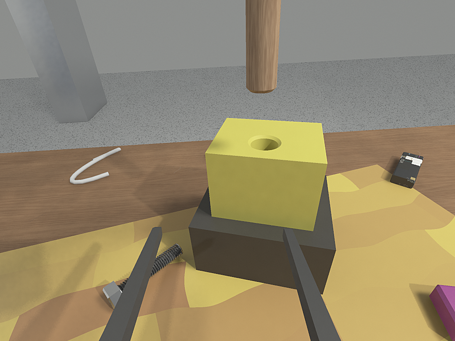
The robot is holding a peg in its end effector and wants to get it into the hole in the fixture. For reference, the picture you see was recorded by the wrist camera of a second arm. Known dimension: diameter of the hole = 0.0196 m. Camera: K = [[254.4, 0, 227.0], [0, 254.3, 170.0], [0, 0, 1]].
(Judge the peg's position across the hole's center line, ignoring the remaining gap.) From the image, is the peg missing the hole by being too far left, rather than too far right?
Yes
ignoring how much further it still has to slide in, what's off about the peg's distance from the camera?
it's too close
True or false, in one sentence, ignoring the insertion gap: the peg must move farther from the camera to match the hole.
True, it must move farther from the camera.
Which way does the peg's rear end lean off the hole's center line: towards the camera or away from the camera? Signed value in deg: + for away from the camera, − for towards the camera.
2
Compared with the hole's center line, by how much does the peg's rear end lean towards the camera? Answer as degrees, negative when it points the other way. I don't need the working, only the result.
-2
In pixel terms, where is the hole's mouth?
(264, 142)
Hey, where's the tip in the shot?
(261, 90)
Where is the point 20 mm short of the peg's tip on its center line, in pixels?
(262, 52)
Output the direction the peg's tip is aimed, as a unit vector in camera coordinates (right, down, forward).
[0.05, 0.85, 0.53]
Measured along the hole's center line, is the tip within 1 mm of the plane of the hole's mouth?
No
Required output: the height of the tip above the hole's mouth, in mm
40.8
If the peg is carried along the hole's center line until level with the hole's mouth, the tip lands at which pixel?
(259, 152)
